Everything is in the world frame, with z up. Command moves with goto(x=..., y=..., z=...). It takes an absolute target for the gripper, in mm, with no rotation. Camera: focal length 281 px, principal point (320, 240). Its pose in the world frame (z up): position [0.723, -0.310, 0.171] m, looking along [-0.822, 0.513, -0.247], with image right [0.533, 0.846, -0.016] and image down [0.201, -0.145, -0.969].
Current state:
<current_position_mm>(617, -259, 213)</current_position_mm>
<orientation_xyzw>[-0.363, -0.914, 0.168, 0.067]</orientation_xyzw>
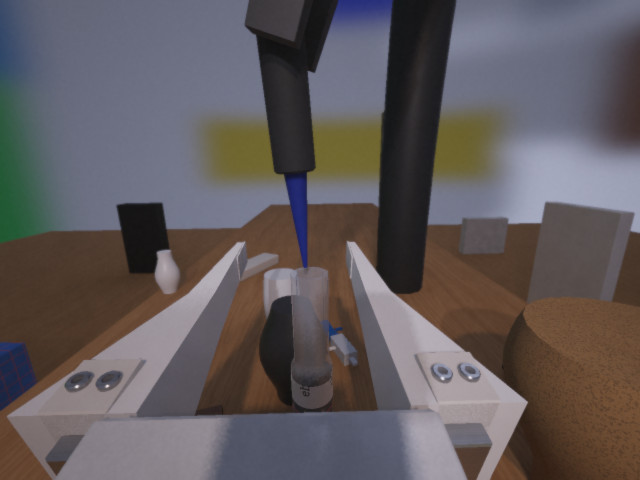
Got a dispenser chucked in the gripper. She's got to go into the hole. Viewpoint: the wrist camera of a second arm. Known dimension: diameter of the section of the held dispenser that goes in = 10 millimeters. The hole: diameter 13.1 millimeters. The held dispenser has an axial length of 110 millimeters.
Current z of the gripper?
213 mm

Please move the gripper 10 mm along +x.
goto(x=627, y=-259, z=213)
